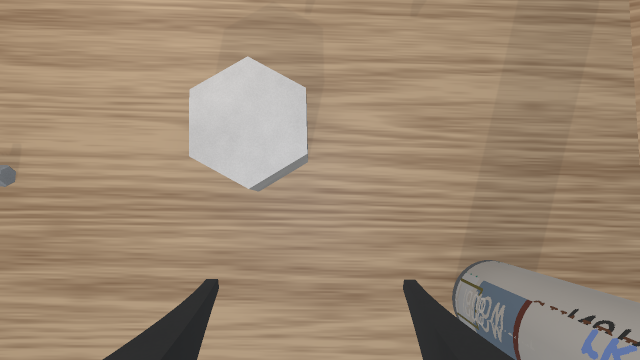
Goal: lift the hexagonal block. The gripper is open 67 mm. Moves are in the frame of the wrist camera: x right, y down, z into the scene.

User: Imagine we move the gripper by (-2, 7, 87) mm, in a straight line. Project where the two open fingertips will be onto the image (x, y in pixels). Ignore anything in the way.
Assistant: (258, 249) and (364, 250)

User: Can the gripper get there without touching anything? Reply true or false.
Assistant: true

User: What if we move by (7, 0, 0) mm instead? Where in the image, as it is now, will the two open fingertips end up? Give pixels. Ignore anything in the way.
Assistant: (238, 283) and (423, 283)

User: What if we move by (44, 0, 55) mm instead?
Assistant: (334, 250) and (459, 250)

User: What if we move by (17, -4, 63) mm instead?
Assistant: (285, 239) and (405, 239)

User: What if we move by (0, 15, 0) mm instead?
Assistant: (218, 324) and (403, 324)

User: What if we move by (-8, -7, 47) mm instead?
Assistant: (232, 240) and (364, 241)

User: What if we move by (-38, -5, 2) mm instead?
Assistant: (117, 268) and (300, 268)

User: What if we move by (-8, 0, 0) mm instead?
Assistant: (195, 283) and (380, 283)

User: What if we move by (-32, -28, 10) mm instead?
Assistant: (145, 202) and (316, 203)
